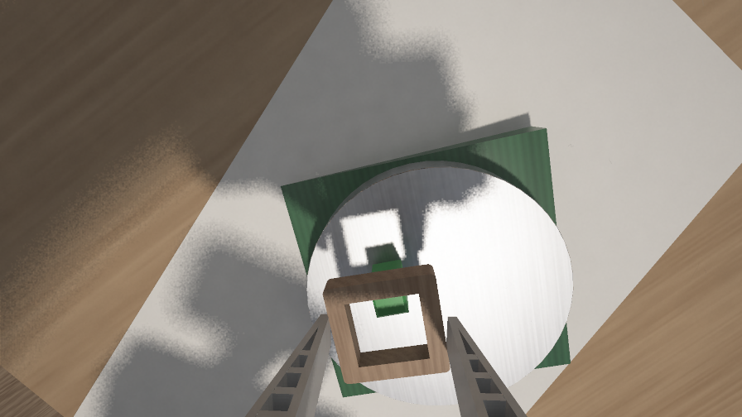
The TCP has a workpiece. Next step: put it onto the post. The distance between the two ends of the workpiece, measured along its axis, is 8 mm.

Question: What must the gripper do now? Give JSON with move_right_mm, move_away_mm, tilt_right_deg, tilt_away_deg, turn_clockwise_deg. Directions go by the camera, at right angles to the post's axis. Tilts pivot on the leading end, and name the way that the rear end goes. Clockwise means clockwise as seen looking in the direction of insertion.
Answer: {"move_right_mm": 0.5, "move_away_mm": 2.6, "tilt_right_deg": 0, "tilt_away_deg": 0, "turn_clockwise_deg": -2}
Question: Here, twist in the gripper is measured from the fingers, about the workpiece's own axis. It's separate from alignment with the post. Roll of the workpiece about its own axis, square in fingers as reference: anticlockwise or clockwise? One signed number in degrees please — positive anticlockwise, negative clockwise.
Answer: 10
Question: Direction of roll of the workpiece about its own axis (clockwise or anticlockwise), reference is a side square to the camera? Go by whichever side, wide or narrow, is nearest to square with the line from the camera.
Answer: Anticlockwise
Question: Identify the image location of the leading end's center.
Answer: (387, 318)
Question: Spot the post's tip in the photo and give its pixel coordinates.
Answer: (389, 302)
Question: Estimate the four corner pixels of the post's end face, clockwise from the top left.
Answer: (372, 292), (400, 287), (405, 311), (378, 316)
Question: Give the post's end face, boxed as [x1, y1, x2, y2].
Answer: [372, 287, 405, 316]
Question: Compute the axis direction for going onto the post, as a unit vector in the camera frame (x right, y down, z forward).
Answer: [0.05, -0.26, 0.96]
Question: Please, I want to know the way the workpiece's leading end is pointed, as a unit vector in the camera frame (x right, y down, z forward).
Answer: [0.05, -0.26, 0.96]
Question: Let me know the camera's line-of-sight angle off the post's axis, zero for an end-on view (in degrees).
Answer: 30
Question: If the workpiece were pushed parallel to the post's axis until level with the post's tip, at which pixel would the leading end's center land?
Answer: (388, 296)
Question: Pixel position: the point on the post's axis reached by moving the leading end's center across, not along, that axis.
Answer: (389, 324)
